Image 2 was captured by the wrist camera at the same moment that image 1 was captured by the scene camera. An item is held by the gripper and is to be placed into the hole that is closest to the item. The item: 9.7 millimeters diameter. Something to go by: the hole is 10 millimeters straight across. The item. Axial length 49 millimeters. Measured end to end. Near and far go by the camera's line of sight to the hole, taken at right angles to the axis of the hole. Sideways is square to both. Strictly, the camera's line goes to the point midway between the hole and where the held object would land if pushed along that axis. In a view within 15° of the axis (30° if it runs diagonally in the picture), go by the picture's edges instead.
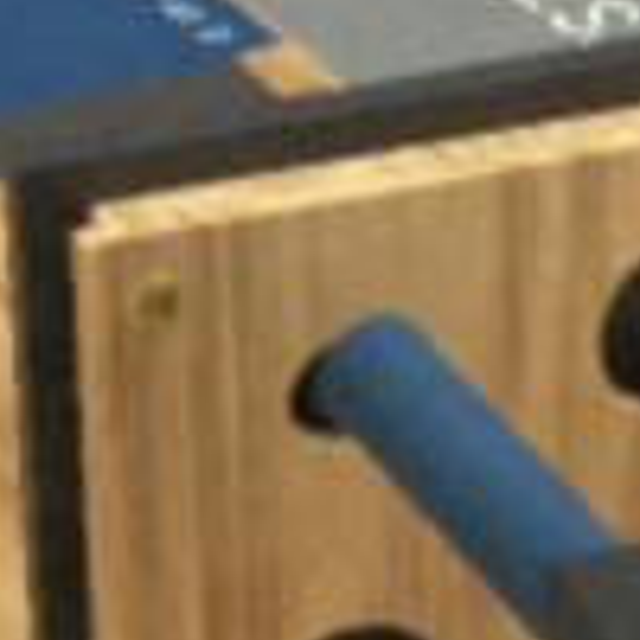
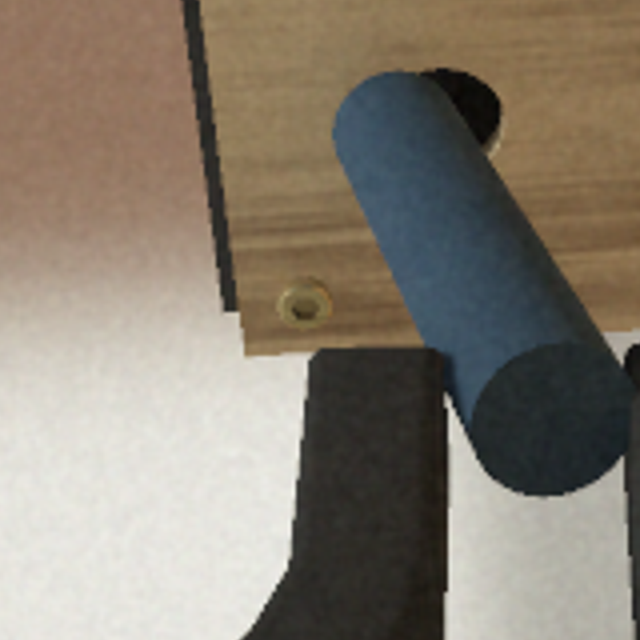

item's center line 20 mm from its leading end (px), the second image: [449, 228]
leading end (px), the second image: [395, 131]
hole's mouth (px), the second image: [441, 125]
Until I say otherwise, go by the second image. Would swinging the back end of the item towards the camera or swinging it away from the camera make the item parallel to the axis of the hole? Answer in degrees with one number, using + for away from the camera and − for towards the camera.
+10
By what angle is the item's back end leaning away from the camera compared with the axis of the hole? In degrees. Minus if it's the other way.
-10
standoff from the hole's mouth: 0.002 m
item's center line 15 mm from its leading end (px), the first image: [468, 472]
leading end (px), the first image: [368, 365]
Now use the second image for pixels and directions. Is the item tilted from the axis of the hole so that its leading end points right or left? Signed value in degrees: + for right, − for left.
-9
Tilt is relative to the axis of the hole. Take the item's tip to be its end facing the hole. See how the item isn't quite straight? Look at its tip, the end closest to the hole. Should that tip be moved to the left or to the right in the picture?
Right
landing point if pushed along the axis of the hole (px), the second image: [394, 116]
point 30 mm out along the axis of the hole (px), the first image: [485, 580]
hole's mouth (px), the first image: [347, 394]
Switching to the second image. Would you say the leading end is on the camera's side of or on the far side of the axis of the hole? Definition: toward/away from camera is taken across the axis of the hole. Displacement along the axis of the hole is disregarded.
camera's side
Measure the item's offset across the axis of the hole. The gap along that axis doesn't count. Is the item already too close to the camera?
Yes
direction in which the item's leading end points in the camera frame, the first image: [-0.48, -0.48, 0.74]
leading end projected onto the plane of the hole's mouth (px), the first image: [358, 352]
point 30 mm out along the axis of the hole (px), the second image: [466, 354]
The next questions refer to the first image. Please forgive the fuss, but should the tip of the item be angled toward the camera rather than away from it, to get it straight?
No
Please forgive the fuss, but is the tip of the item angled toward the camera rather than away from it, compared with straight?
Yes
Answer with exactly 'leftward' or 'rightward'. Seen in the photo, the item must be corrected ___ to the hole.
leftward
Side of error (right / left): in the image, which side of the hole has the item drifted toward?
Right
